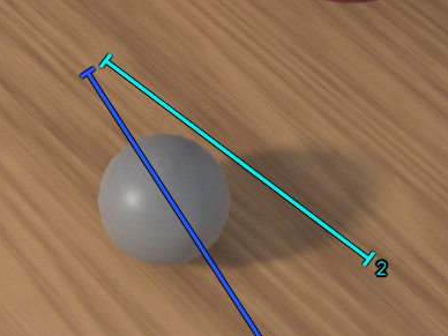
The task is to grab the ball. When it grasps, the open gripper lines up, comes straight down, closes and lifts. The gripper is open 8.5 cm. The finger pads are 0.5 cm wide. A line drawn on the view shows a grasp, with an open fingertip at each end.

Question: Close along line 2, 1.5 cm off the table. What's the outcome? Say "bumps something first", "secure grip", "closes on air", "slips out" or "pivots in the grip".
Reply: closes on air
